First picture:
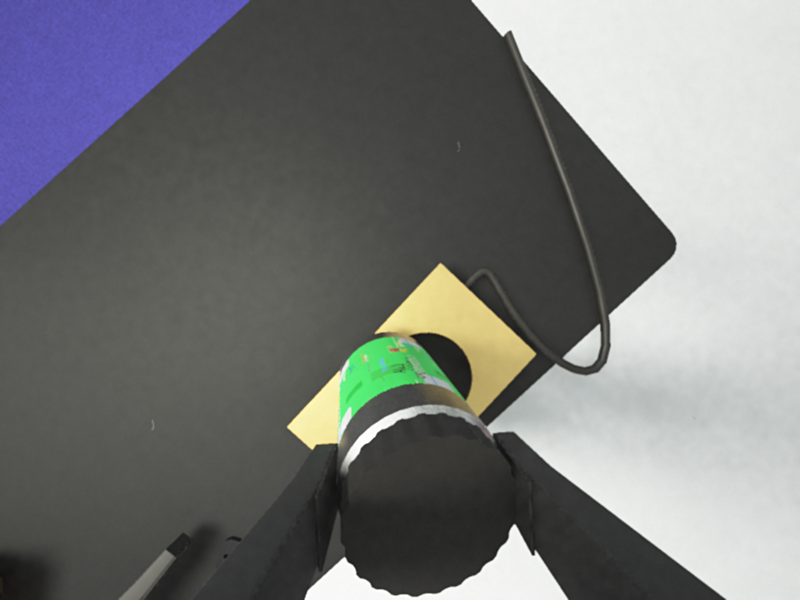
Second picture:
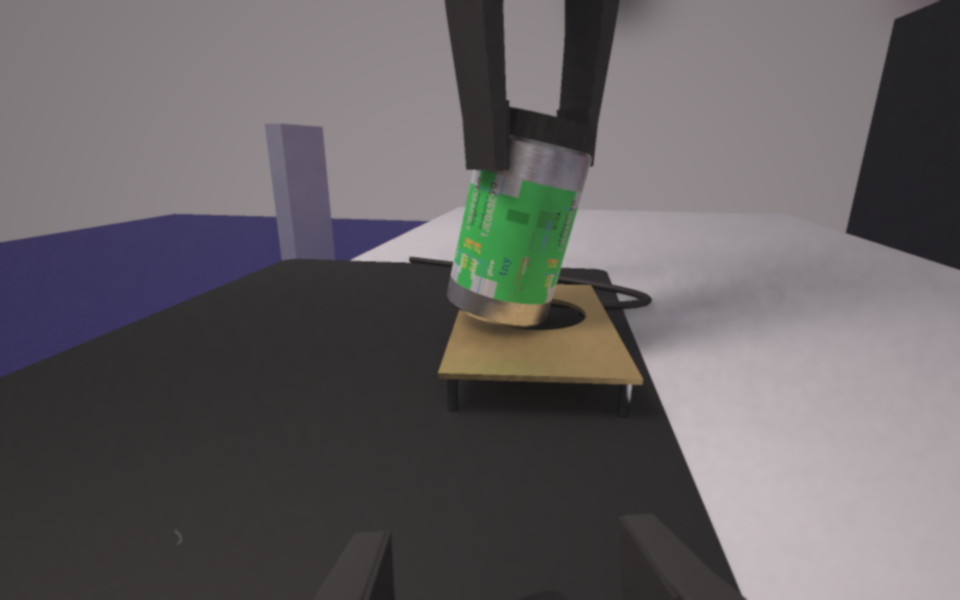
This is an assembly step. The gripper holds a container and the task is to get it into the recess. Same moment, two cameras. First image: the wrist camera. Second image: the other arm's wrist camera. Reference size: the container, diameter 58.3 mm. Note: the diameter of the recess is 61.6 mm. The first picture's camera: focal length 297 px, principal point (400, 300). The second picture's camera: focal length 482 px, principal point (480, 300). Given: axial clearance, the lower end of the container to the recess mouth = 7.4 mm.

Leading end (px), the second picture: (496, 307)
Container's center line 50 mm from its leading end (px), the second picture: (517, 221)
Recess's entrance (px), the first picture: (426, 378)
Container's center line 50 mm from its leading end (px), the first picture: (400, 418)
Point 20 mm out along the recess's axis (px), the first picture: (430, 387)
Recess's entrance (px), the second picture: (534, 311)
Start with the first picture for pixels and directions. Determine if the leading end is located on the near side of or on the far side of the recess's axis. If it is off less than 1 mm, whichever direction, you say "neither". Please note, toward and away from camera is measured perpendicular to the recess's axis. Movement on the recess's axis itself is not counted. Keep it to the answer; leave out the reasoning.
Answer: Near side
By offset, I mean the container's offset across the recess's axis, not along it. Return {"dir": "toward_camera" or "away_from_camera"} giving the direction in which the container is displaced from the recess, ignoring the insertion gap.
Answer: {"dir": "toward_camera"}
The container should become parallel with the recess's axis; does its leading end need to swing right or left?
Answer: Right
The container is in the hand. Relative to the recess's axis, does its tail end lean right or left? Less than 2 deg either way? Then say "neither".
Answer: Right
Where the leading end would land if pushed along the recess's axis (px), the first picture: (386, 371)
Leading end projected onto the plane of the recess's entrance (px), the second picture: (495, 319)
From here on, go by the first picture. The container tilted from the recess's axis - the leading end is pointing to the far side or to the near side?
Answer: Near side
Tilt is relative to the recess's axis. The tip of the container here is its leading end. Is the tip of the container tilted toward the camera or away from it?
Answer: toward
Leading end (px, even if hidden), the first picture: (385, 375)
